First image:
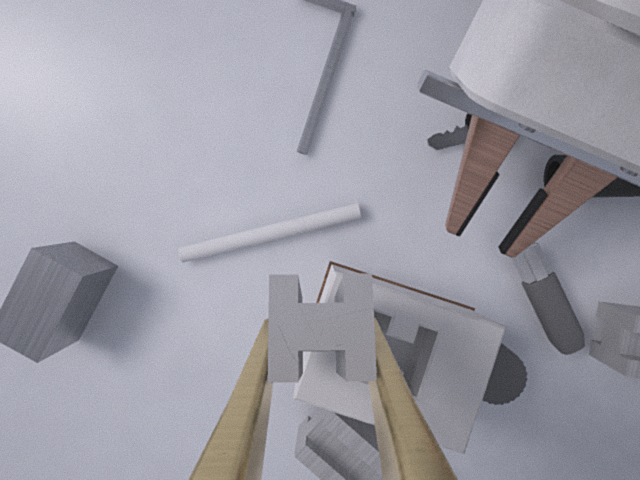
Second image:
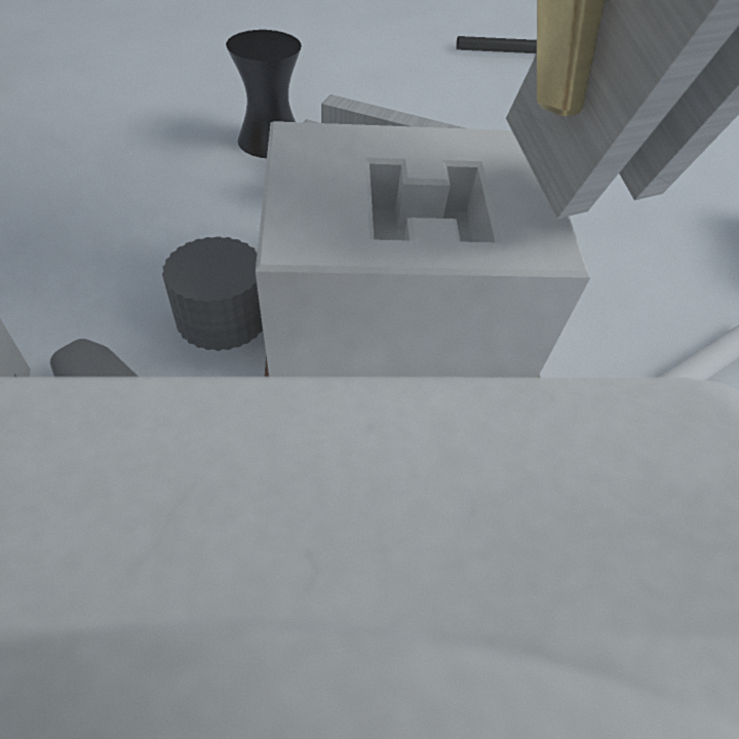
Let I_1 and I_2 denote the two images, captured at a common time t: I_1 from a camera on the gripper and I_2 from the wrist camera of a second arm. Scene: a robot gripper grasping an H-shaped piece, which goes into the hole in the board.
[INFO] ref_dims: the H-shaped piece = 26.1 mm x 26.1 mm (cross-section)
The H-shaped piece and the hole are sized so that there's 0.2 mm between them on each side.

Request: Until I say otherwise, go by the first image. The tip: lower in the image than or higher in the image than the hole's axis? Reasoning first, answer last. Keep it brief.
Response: Tip at (319, 334), hole at (395, 354)
Gap along the axis ≈ 12.8 mm
Pushed straight in, it lands at (319, 327)
Its miss has a component of 27.4 px toward the top of the picture
Scale that way ≈ 2.61 px/mm
Offset = 27.4 / 2.61 = 10.5 mm
Answer: Higher
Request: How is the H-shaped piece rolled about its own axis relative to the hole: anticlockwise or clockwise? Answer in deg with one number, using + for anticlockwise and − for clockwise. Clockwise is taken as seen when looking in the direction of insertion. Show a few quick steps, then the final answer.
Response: Across its tip, its midline runs from (282, 335) to (355, 334)
Matched to the hole, that would run from (284, 323) to (354, 346)
So it's rolled about 19° anticlockwise
Answer: 19
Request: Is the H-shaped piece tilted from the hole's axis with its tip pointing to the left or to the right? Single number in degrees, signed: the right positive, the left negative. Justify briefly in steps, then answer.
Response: Tip at (319, 334)
30 mm back along its center line: (320, 330)
If it were straight, that would be at (319, 358)
The difference has a component of 1.3 px to the right
At about 3.48 px/mm, that's 1.3 / 3.48 = 0.4 mm
Its tail end leans asin(0.4 / 30) = 1° that way, so its tip points to the left
Answer: -1
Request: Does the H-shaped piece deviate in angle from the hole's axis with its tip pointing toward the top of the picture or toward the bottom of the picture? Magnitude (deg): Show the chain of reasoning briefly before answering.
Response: Tip at (319, 334)
30 mm back along its center line: (320, 330)
If it were straight, that would be at (319, 358)
The difference has a component of 27.0 px toward the top of the picture
At about 3.47 px/mm, that's 27.0 / 3.47 = 7.8 mm
Its tail end leans asin(7.8 / 30) = 15° that way, so its tip points toward the bottom of the picture
Answer: Down, 15°
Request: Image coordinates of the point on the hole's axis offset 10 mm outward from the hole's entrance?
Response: (400, 362)
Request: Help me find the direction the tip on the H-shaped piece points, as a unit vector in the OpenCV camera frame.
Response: [-0.01, 0.25, 0.97]
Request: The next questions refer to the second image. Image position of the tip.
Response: (583, 155)
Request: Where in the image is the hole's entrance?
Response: (429, 197)
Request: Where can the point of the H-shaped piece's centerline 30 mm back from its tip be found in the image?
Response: (670, 31)
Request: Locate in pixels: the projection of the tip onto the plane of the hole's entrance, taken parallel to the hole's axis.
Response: (563, 204)
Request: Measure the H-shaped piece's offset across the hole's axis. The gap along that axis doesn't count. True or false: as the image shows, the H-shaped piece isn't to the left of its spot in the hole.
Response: True
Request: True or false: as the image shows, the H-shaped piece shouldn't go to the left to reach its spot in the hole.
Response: False
